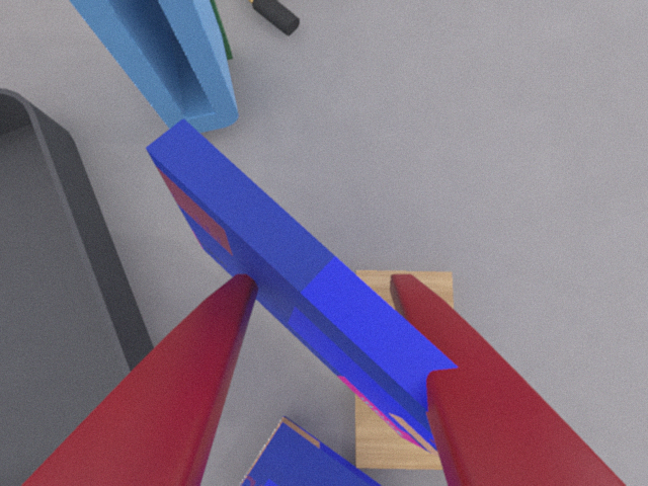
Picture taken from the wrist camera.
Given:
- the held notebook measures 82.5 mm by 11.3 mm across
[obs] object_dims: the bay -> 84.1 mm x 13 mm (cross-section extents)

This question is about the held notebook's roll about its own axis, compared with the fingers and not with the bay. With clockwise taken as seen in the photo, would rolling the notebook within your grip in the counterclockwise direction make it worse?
No
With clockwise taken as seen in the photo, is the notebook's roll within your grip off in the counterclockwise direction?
No
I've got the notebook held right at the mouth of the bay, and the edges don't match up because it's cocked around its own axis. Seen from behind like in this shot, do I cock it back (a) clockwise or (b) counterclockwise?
b
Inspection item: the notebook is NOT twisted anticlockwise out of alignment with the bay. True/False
True
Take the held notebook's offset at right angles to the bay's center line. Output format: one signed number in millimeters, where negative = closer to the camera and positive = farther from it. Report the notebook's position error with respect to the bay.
3.4
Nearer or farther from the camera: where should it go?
nearer
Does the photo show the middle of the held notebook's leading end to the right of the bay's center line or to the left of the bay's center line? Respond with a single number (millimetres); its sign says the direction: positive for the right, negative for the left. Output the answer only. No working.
1.1
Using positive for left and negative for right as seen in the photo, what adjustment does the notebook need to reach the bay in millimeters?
+1.1 mm
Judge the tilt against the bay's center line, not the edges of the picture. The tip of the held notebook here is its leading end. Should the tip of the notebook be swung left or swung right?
It should be swung right.
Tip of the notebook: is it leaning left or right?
Left.
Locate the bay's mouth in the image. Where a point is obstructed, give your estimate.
(164, 54)
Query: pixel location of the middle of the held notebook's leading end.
(194, 201)
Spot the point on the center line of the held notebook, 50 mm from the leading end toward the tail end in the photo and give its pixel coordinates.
(307, 305)
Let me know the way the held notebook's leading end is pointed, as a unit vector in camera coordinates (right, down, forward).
[-0.74, -0.67, 0.10]
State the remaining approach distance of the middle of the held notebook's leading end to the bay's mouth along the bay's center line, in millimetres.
52.7 mm
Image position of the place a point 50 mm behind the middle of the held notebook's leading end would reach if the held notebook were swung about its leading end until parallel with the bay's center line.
(223, 355)
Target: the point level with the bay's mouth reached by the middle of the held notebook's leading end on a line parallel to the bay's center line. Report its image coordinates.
(168, 60)
